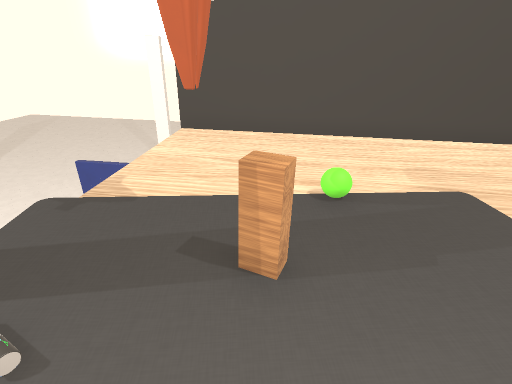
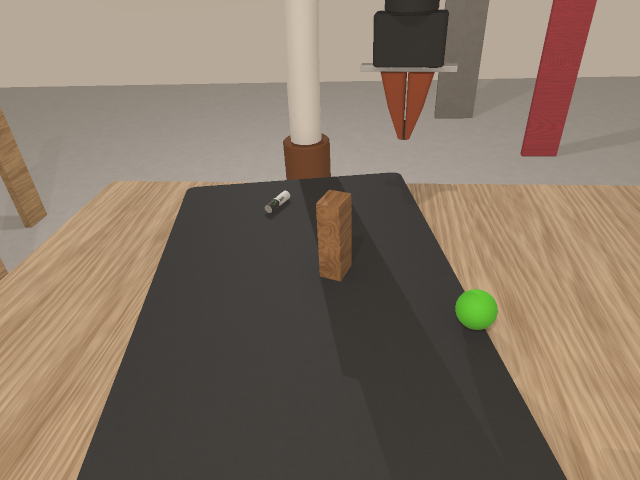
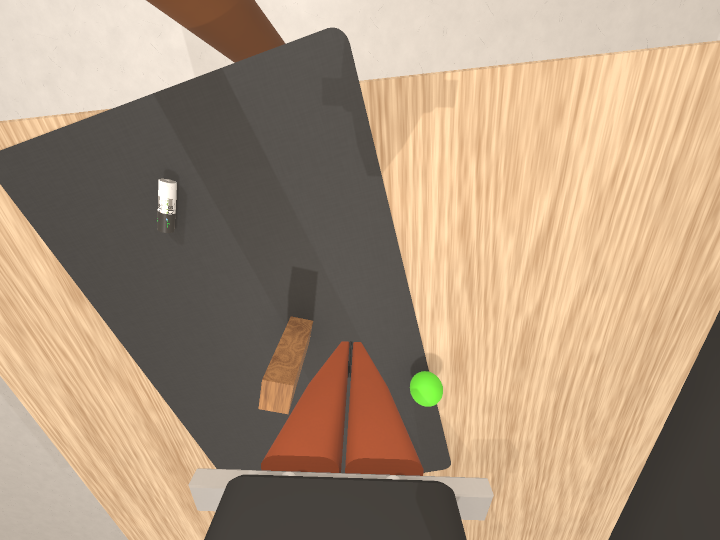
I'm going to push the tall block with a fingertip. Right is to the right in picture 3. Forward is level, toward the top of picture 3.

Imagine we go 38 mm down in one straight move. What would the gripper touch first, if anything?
Nothing
